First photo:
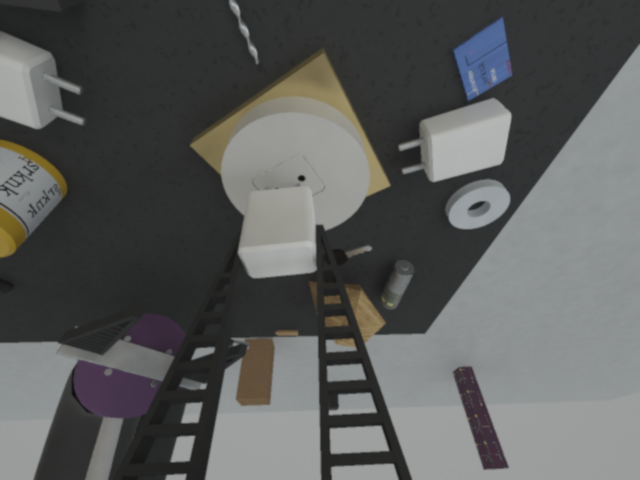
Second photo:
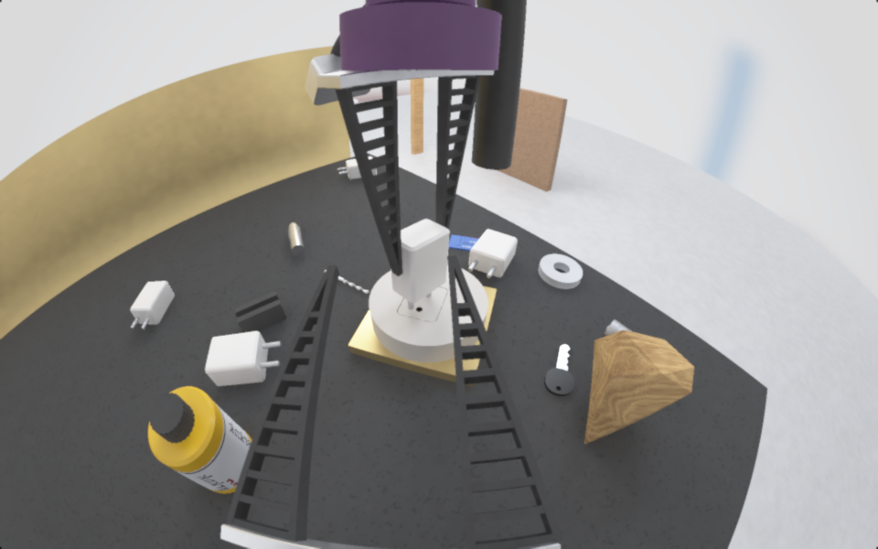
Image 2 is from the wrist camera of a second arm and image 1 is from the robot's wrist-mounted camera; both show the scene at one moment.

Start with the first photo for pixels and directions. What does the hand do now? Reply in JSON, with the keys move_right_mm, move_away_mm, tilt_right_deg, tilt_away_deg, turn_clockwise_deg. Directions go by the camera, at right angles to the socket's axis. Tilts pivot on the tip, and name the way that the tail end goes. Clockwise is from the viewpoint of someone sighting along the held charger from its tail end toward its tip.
{"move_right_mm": 3.6, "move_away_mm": -1.1, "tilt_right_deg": -2, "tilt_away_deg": 2, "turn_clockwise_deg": -26}

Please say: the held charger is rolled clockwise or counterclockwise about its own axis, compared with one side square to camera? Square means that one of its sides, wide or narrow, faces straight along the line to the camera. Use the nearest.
counterclockwise

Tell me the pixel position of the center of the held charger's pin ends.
(283, 187)

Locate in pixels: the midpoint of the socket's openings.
(289, 184)

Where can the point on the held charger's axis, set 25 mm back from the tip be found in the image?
(281, 213)

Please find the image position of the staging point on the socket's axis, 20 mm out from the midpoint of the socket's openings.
(287, 206)

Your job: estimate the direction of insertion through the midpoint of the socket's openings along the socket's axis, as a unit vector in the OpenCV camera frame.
[-0.03, -0.75, 0.66]

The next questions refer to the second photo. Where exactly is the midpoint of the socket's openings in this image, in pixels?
(423, 300)

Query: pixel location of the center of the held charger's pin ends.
(419, 302)

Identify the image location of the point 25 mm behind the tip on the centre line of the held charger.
(419, 276)

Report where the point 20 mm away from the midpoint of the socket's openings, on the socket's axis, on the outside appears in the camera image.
(422, 281)

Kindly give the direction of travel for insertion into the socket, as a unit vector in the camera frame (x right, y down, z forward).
[-0.02, 0.76, 0.65]

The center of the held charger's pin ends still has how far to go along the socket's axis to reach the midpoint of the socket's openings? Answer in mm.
1.5 mm

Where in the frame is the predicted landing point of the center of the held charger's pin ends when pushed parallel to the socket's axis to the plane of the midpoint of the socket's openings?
(419, 303)

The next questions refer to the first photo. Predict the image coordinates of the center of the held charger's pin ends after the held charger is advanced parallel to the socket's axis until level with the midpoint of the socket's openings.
(283, 185)

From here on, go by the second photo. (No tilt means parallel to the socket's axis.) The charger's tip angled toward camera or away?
toward

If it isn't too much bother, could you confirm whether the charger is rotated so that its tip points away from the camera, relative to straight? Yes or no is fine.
No
